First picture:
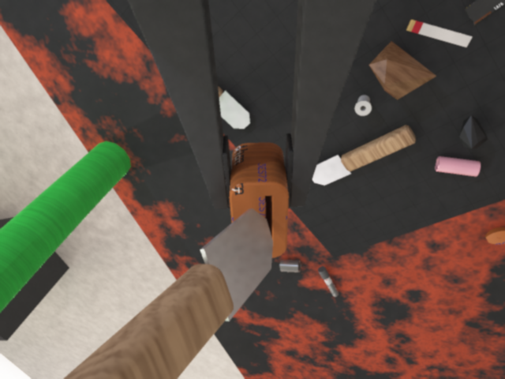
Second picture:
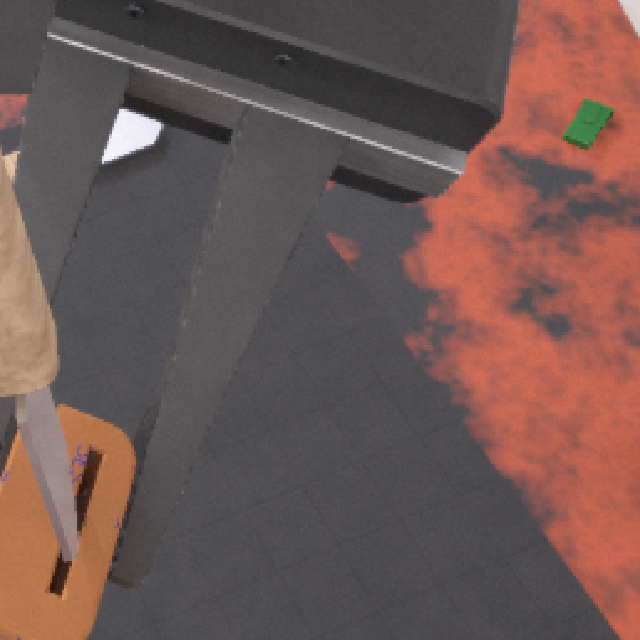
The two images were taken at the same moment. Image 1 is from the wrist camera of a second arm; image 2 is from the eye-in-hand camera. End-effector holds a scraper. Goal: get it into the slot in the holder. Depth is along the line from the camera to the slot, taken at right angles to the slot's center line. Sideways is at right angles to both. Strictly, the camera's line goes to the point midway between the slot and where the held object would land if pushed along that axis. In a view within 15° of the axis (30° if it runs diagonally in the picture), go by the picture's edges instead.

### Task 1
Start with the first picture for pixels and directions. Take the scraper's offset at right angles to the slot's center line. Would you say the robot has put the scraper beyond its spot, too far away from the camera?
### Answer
Yes
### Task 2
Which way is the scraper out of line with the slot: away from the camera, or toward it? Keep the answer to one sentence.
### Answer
It is out of line away from the camera.
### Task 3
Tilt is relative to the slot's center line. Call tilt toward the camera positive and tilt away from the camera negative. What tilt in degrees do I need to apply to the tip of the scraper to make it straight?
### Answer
+17°
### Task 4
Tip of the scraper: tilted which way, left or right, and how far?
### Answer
26° to the right
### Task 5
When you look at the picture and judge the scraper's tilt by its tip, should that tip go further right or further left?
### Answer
The tip should go further left.
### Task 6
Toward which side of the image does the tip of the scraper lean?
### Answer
Right
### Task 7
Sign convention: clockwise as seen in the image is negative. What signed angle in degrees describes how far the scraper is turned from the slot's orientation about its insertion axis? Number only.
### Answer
20
